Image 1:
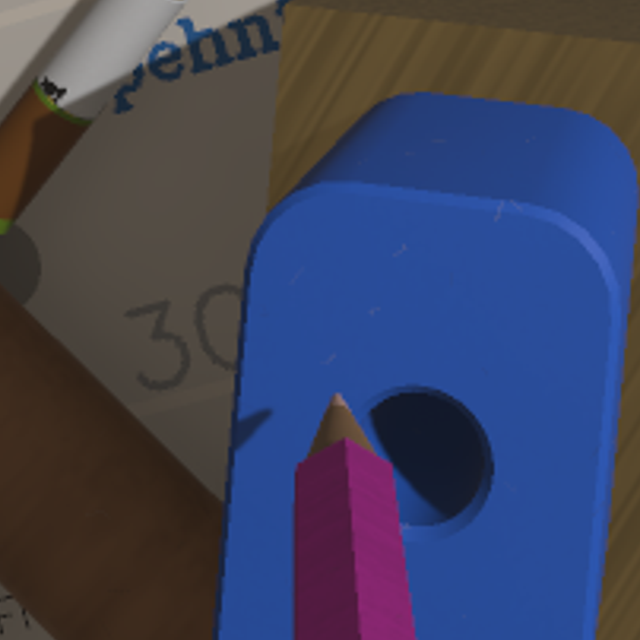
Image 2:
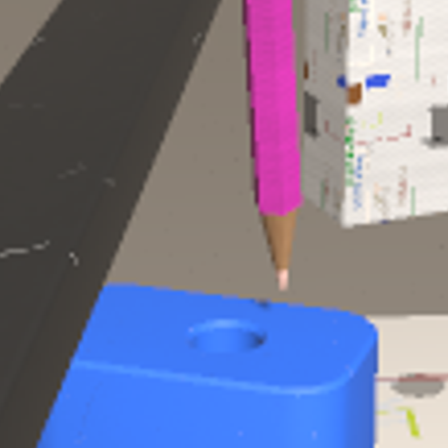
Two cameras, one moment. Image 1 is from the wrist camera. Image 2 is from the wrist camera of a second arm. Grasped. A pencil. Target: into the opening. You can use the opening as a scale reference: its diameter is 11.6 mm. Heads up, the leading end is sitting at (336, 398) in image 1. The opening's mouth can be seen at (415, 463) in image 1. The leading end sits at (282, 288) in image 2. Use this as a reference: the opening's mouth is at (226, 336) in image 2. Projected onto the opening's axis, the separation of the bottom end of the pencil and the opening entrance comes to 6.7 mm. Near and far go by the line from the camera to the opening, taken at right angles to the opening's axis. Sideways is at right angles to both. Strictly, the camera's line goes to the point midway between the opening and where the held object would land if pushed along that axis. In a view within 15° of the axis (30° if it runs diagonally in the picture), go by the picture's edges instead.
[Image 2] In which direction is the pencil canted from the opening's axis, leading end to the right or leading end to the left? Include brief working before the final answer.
Leading end at (282, 288)
30 mm back along its center line: (273, 128)
If it were straight, that would be at (286, 109)
The difference has a component of 13.1 px to the left
At about 6.27 px/mm, that's 13.1 / 6.27 = 2.1 mm
Its tail end leans asin(2.1 / 30) = 4° that way, so its leading end points to the right
Answer: right
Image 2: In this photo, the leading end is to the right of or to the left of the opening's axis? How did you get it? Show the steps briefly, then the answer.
Leading end at (282, 288), opening at (226, 336)
Gap along the axis ≈ 6.7 mm
Pushed straight in, it lands at (281, 327)
Its miss has a component of 55.2 px to the right
Scale that way ≈ 6.15 px/mm
Offset = 55.2 / 6.15 = 9.0 mm
Answer: right
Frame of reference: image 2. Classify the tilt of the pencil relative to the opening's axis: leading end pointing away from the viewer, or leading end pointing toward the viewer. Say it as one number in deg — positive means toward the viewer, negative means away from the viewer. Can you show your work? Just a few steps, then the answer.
If it were straight, the pencil would be seen about 68° from end-on
It's seen about 54° from end-on
Its tail end leans 68 - 54 = 14° toward the viewer, so its leading end points away from the viewer
Answer: -14
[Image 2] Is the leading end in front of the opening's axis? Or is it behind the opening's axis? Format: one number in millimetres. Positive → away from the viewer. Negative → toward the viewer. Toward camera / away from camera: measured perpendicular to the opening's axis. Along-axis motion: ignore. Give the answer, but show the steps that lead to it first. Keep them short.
Image 2: leading end at (282, 288), opening at (226, 336)
Image 1: leading end at (336, 398), opening at (415, 463)
Let g be the gap along the axis, d the offset away from image 2's camera, and s the offset to the right in image 2
s ≈ 9.0 mm
In image 2 it looks 7.4 mm out along the axis: 0.92 g + 0.39 d - 0.01 s = 7.4
In image 1 it looks -8.0 mm across the axis (right is positive): -0.82 d - 0.57 s = -8.0
Solving: g = 6.7 mm, d = 3.5 mm
Answer: +3.5
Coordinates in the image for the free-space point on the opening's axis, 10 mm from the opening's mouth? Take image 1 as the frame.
(393, 518)
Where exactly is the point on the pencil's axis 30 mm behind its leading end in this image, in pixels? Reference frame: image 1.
(349, 591)
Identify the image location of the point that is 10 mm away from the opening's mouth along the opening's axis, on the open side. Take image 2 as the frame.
(227, 276)
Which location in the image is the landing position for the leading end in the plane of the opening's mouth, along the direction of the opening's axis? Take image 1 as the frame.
(353, 367)
